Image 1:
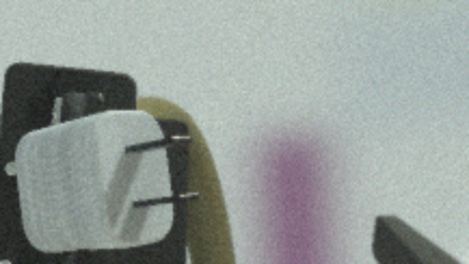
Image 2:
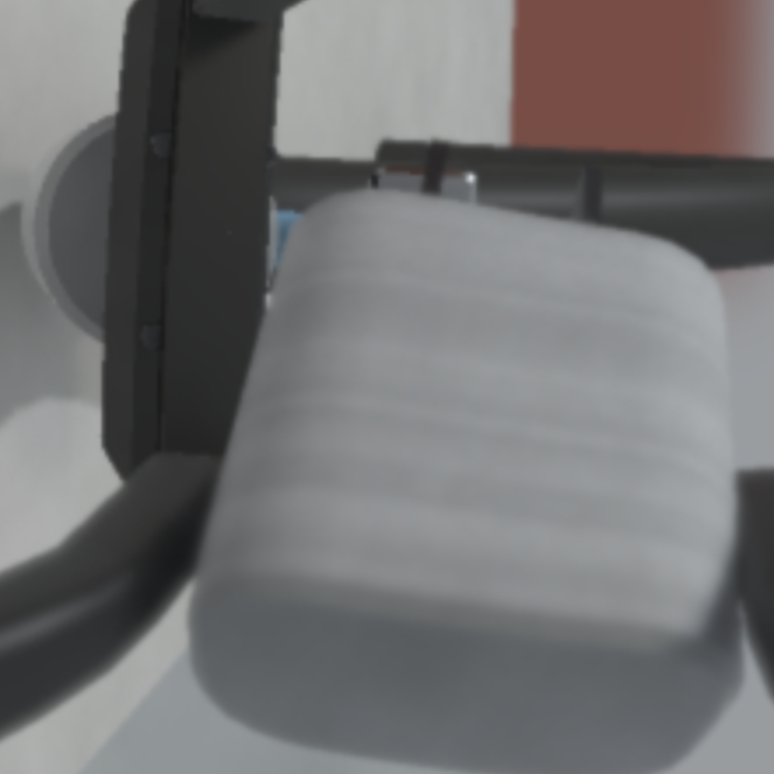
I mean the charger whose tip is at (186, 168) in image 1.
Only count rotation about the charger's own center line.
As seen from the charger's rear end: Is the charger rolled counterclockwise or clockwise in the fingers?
clockwise
